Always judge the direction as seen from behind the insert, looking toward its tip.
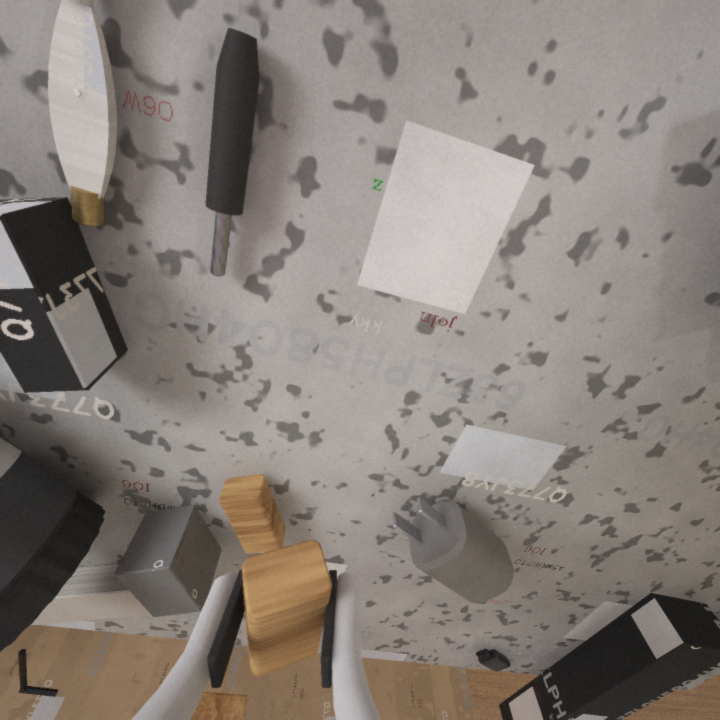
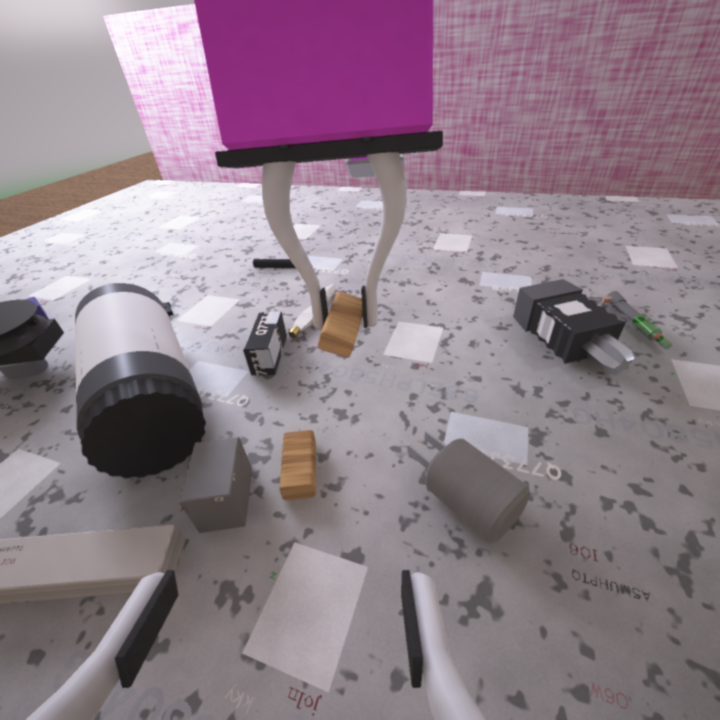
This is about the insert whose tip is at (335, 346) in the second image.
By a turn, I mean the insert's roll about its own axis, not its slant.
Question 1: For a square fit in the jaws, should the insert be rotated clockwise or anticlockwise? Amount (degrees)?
20° clockwise
